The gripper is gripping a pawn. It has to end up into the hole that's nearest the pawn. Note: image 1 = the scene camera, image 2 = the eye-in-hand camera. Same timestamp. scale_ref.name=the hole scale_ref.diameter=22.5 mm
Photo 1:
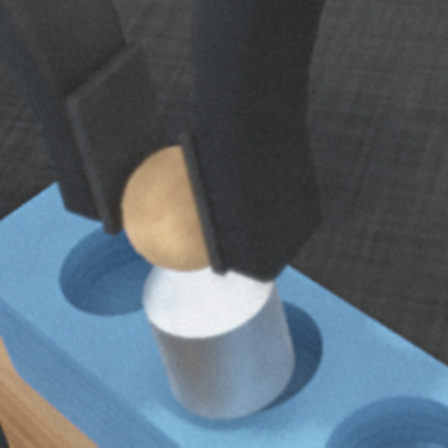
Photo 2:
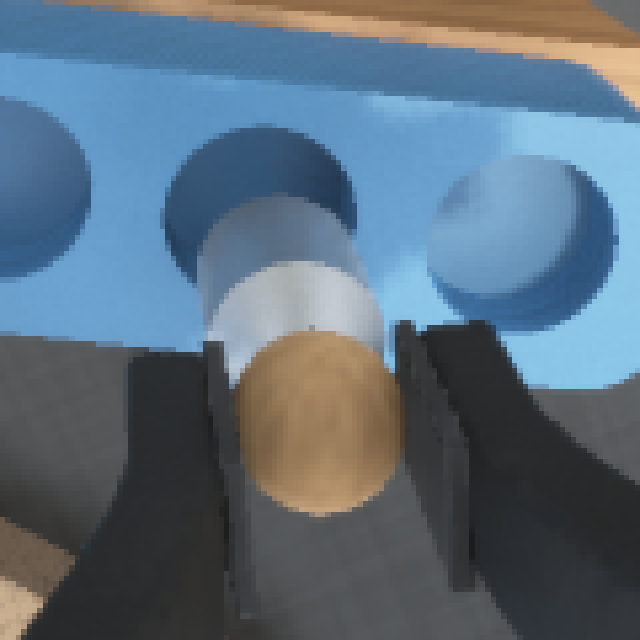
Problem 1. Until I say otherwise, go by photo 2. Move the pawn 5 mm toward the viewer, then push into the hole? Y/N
Yes. It's already straight, so go ahead.
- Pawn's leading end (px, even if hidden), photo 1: (232, 368)
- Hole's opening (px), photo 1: (249, 353)
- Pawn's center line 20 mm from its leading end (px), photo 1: (204, 274)
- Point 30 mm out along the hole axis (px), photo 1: (210, 208)
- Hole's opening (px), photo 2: (260, 218)
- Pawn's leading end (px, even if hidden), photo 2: (276, 269)
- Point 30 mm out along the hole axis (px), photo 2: (291, 338)
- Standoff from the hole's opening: 3 mm
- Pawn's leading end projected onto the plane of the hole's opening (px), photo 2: (273, 259)
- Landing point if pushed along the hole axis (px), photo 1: (236, 381)
